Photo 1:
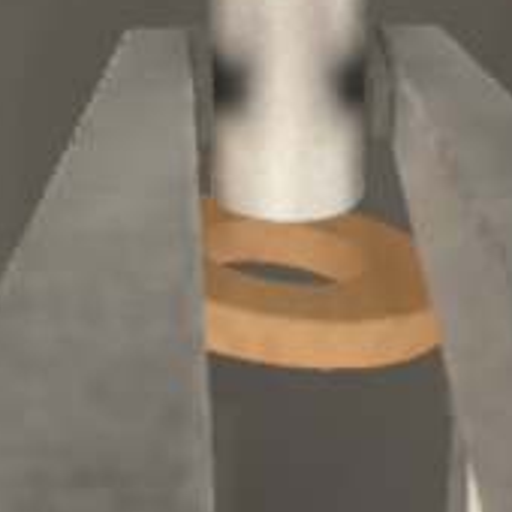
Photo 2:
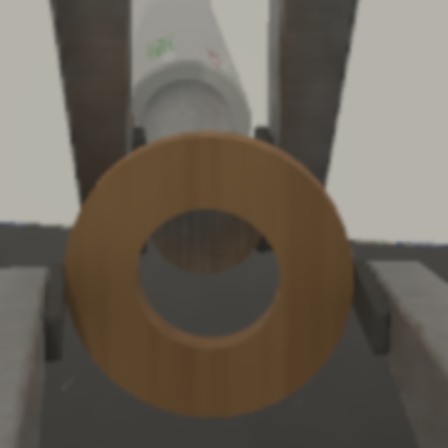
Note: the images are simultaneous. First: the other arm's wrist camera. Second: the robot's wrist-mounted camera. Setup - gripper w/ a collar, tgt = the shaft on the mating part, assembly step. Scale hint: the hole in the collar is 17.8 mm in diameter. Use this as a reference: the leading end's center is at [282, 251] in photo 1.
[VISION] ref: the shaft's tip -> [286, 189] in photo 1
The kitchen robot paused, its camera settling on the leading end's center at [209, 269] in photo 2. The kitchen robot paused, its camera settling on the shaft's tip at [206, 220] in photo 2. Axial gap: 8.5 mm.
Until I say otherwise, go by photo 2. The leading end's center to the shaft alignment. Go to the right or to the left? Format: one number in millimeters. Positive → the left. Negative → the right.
-1

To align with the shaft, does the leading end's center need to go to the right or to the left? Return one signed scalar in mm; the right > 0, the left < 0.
+1

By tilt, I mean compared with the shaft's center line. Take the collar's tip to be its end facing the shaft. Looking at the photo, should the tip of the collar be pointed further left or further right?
It should be pointed further left.

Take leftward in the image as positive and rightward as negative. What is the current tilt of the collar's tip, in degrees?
-6°

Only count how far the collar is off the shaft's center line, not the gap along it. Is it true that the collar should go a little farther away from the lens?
No

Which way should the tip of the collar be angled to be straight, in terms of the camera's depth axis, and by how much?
Toward the camera, 7°

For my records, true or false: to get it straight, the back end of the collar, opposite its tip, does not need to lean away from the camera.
False
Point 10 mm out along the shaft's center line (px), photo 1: [285, 280]
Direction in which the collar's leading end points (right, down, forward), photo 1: [0.12, -0.98, -0.15]
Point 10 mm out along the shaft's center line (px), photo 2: [211, 247]
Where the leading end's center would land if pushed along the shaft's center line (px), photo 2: [205, 246]
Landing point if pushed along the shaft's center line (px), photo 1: [282, 174]

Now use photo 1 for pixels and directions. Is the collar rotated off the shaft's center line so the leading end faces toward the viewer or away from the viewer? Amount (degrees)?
Away, 6°

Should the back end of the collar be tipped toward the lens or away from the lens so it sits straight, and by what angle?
Away from the lens, 6°
